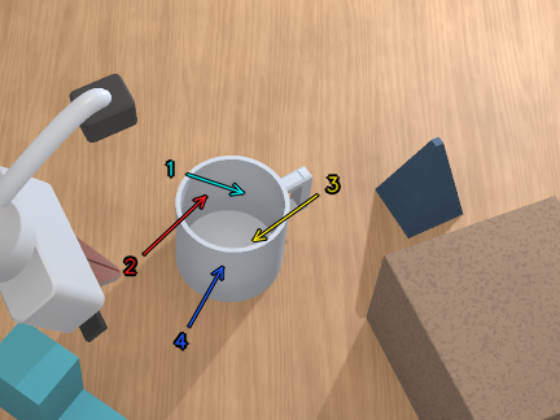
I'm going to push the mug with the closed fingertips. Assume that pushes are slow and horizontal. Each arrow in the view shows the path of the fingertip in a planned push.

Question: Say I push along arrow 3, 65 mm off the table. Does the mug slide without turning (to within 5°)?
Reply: No
